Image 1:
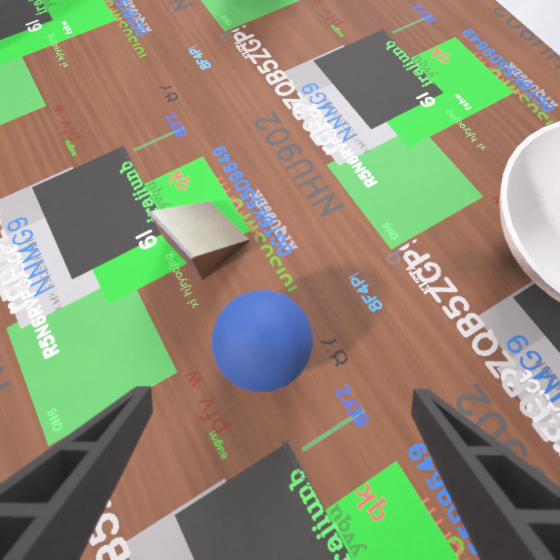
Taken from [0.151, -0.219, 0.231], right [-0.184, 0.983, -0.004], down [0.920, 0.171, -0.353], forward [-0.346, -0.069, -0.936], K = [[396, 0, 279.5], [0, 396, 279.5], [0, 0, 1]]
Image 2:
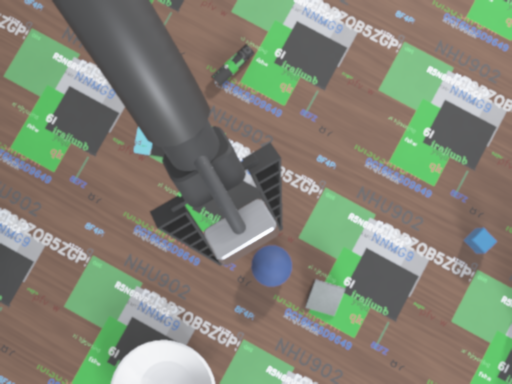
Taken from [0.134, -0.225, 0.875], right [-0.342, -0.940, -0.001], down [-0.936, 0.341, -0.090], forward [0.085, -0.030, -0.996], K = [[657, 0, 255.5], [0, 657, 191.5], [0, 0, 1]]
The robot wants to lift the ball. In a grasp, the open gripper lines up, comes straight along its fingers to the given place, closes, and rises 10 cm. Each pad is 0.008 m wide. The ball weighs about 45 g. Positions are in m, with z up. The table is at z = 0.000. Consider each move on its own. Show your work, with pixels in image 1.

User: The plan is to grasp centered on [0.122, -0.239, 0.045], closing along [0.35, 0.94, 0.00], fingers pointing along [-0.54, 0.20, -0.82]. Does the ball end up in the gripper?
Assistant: Open fingertips: [185, 317] and [321, 400]
Their height above the table: 0.045 m
Way in: clear.
The fingers overlap it by 0.004 m from their tips.
They meet a corner or a slope.
That's too steep for friction to hold.
Answer: No.

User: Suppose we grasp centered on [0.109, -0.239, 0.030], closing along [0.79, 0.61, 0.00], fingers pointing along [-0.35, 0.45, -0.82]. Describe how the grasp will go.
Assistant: Open fingertips: [228, 276] and [292, 404]
Their height above the table: 0.030 m
Way in: clear.
The fingers overlap it by 0.023 m from their tips.
Width at the pads: 0.051 m
Once gripped, the pads press on it about 15° from head-on.
Weight: about 45 g
Center of mass: [262, 340]
The pads can hold that.
Answer: It's held firmly, and lifts cleanly.

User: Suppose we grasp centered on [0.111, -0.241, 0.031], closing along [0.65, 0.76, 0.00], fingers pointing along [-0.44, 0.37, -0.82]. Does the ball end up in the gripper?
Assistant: Open fingertips: [210, 285] and [300, 398]
Their height above the table: 0.031 m
Way in: clear.
The fingers overlap it by 0.020 m from their tips.
Width at the pads: 0.050 m
Once gripped, the pads press on it about 15° from head-on.
Weight: about 45 g
Center of mass: [262, 340]
The pads can hold that.
Answer: Yes

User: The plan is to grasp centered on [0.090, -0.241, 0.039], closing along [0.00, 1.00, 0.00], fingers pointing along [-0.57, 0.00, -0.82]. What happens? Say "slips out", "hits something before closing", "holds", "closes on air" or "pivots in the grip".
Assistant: Open fingertips: [189, 282] and [333, 307]
Their height above the table: 0.039 m
Way in: clear.
The fingers overlap it by 0.017 m from their tips.
They meet a corner or a slope.
That's too steep for friction to hold.
Answer: slips out

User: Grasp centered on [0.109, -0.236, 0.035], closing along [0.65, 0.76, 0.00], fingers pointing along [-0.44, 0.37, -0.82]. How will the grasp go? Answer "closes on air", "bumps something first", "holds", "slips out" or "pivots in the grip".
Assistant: Open fingertips: [220, 281] and [313, 395]
Their height above the table: 0.035 m
Way in: clear.
The fingers overlap it by 0.020 m from their tips.
Width at the pads: 0.049 m
Once gripped, the pads press on it about 10° from head-on.
Weight: about 45 g
Center of mass: [262, 340]
The pads can hold that.
Answer: holds
